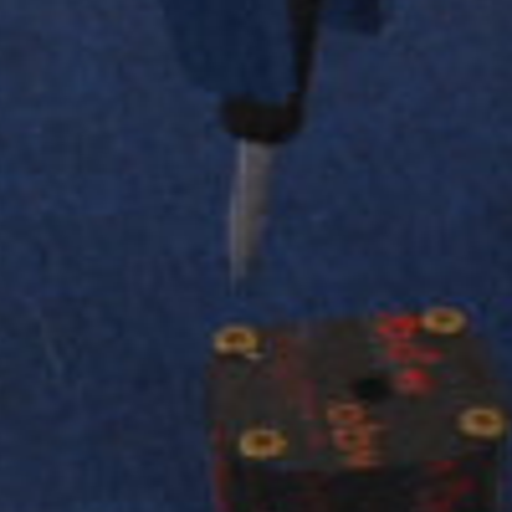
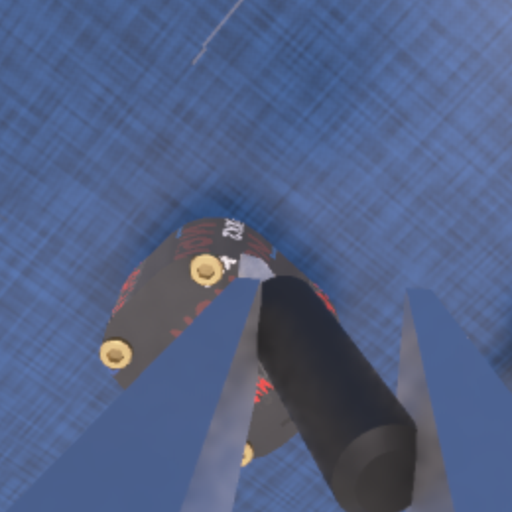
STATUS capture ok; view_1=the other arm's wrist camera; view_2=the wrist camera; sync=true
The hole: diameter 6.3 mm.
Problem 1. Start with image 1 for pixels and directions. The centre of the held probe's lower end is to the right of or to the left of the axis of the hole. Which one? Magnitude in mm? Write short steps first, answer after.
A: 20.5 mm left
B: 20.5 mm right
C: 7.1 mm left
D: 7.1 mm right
Tip at (236, 283), hole at (372, 384)
Gap along the axis ≈ 5.8 mm
Pushed straight in, it lands at (236, 314)
Its miss has a component of 137.5 px to the left
Scale that way ≈ 6.71 px/mm
Offset = 137.5 / 6.71 = 20.5 mm
Answer: A
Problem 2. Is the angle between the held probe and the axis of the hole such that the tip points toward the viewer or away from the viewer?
Toward
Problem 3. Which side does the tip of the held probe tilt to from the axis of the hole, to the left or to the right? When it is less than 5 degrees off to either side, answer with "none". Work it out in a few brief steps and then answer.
Tip at (236, 283)
20 mm back along its center line: (255, 153)
If it were straight, that would be at (235, 166)
The difference has a component of 18.1 px to the right
At about 6.9 px/mm, that's 18.1 / 6.9 = 2.6 mm
Its back end leans asin(2.6 / 20) = 7° that way, so its tip points to the left
Answer: Left
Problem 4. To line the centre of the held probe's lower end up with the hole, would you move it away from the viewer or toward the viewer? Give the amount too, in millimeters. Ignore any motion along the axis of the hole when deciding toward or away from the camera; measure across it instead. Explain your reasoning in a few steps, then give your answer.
Image 1: tip at (236, 283), hole at (372, 384)
Image 2: tip at (242, 255), hole at (234, 369)
Let g be the gap along the axis, d the offset away from image 1's camera, and s the offset to the right in image 1
s ≈ -20.5 mm
In image 1 it looks 14.2 mm out along the axis: 0.8 g + 0.6 d + 0.03 s = 14.2
In image 2 it looks -19.6 mm out along the axis: 0.52 g - 0.58 d + 0.63 s = -19.6
Solving: g = 5.9 mm, d = 16.8 mm
Answer: 16.8 mm toward
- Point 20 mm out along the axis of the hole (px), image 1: (378, 268)
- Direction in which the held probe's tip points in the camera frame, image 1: [-0.13, 0.89, 0.44]
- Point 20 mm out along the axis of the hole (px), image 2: (225, 430)
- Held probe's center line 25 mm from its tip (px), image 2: (281, 314)
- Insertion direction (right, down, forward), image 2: [0.00, -0.40, 0.92]
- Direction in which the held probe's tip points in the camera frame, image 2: [-0.30, -0.34, 0.89]
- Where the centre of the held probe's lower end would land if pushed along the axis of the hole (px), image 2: (244, 242)
